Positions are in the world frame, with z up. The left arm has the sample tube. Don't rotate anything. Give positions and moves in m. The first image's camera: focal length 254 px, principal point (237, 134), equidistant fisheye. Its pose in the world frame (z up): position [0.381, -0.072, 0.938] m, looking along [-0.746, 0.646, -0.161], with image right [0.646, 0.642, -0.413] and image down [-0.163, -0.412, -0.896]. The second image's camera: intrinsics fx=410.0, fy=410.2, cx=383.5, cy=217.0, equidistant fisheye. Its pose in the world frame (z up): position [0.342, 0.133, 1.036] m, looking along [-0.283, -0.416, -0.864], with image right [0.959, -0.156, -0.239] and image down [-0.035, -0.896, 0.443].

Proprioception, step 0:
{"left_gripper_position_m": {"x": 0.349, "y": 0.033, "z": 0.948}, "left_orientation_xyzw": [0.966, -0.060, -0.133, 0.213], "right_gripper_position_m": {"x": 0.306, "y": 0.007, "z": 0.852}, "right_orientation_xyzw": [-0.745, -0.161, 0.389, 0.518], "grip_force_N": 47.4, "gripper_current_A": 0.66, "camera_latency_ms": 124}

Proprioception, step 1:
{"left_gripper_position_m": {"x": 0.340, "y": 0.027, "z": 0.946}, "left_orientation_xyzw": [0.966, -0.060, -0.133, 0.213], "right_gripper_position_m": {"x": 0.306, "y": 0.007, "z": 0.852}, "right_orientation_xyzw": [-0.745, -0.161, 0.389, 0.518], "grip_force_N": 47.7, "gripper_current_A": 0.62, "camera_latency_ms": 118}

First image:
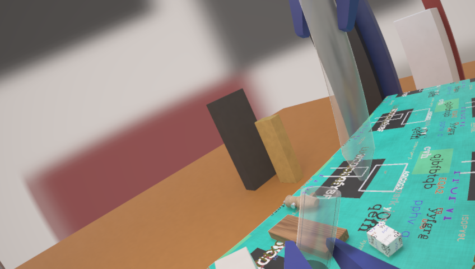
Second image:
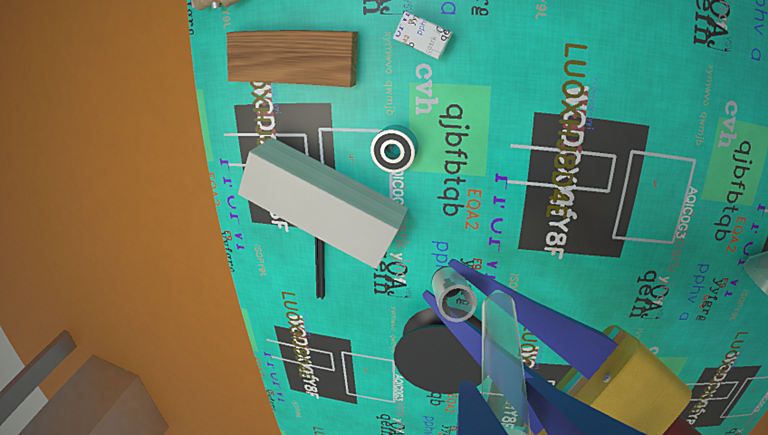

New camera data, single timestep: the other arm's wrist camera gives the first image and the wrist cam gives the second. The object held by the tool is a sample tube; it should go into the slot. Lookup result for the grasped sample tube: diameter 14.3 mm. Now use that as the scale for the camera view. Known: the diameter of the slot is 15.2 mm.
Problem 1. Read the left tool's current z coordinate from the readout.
0.946 m
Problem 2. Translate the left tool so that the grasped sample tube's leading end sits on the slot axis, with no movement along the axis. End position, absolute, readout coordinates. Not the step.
{"x": 0.323, "y": 0.023, "z": 0.952}
